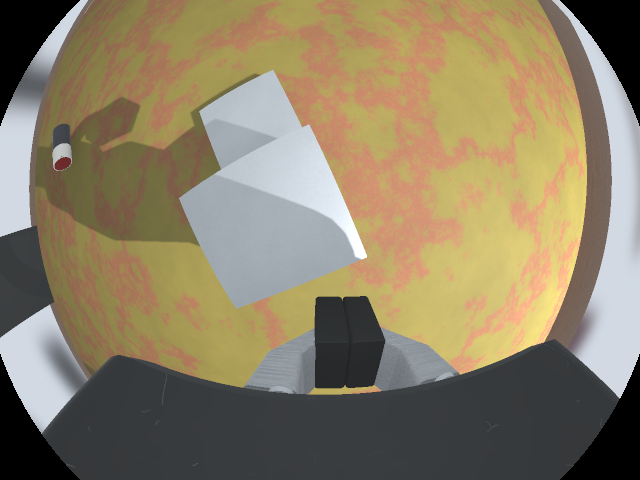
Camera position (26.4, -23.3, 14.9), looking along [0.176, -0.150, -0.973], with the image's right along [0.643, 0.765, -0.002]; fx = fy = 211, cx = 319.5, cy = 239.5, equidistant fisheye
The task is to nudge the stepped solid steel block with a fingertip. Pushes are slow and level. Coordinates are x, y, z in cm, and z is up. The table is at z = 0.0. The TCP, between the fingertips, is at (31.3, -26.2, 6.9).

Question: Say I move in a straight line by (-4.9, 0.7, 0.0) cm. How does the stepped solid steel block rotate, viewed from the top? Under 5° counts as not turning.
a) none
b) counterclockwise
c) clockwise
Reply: a
